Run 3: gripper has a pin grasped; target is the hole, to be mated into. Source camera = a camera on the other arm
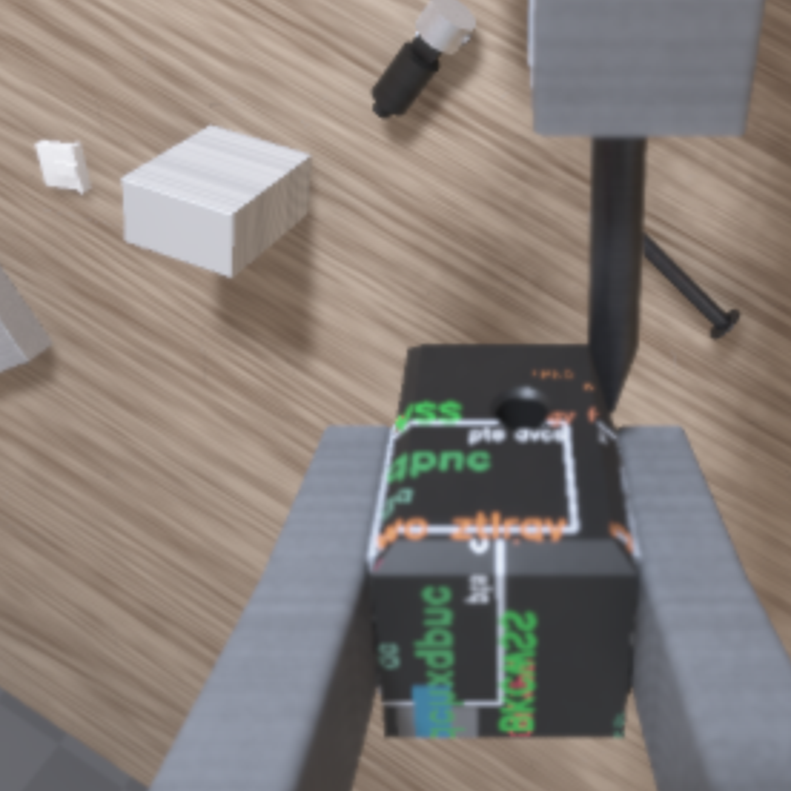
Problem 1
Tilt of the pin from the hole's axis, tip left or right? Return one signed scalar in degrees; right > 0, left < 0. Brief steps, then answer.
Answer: Tip at (611, 410)
30 mm back along its center line: (618, 166)
If it were straight, that would be at (625, 176)
The difference has a component of 6.0 px left
At about 9.67 px/mm, that's 6.0 / 9.67 = 0.6 mm
Its back end leans asin(0.6 / 30) = 1° that way, so its tip points right
Answer: 1
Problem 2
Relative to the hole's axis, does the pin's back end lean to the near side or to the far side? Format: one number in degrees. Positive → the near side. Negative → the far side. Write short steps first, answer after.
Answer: If it were straight, the pin would be seen about 51° from end-on
It's seen about 56° from end-on
Its back end leans 56 - 51 = 5° to the far side, so its tip points to the near side
Answer: -5
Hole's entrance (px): (522, 408)
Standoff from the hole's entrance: 0.6 mm
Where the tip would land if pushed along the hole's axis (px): (610, 414)
